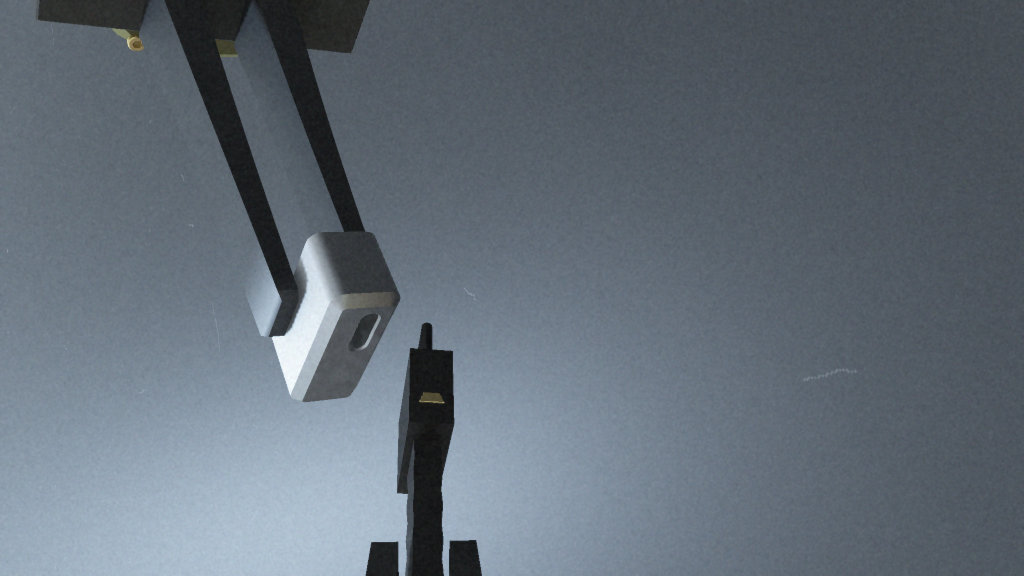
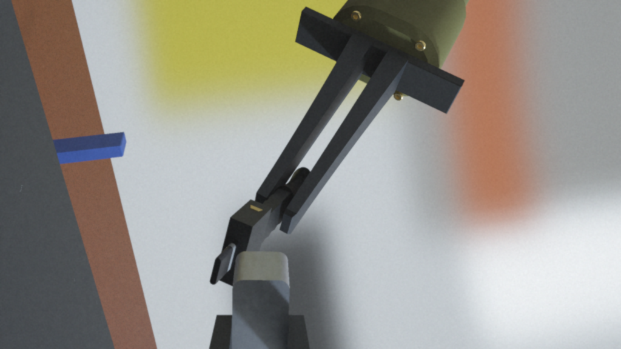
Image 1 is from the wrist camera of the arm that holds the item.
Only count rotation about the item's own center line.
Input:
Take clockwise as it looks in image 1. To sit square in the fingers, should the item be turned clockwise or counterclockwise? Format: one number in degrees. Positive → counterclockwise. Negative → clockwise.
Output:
+6
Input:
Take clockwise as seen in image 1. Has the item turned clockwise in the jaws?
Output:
Yes
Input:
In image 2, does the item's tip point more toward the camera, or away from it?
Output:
Toward
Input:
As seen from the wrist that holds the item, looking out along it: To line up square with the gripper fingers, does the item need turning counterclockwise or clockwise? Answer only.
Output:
Counterclockwise
